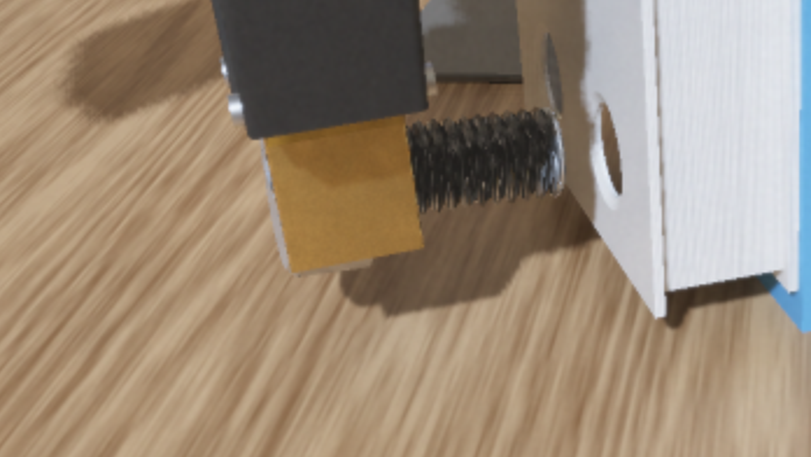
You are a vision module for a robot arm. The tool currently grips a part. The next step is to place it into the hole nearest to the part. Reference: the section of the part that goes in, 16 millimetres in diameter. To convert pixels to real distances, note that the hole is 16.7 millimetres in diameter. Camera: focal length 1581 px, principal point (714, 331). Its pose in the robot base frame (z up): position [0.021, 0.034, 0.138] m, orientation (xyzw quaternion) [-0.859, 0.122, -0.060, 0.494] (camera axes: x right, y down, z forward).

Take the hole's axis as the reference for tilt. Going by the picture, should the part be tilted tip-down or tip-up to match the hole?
tip-up

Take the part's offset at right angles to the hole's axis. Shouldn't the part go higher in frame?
No

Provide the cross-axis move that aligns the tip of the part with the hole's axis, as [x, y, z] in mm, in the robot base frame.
[0.1, -1.0, -1.0]

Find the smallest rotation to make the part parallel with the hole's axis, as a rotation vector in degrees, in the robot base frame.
[0, -3, -2]

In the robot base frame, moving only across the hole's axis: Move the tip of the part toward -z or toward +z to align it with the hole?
-z

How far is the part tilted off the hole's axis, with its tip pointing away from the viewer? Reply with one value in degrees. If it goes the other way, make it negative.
2.8

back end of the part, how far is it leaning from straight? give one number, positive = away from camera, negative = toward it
-2.8°

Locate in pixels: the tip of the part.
(553, 151)

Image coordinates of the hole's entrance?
(604, 151)

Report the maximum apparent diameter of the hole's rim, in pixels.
97

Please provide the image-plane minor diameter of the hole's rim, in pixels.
23

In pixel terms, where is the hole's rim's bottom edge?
(612, 198)

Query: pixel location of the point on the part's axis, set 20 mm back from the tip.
(438, 165)

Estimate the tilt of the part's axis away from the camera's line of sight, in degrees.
75.3

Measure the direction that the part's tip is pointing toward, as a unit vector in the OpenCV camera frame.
[0.93, -0.16, 0.33]

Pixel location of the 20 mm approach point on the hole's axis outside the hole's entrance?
(491, 169)

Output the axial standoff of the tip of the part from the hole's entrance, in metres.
0.0088

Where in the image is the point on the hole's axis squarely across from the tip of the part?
(555, 158)

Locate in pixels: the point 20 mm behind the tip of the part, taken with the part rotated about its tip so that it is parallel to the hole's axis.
(438, 169)

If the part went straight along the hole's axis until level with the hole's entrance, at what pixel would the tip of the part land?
(602, 143)
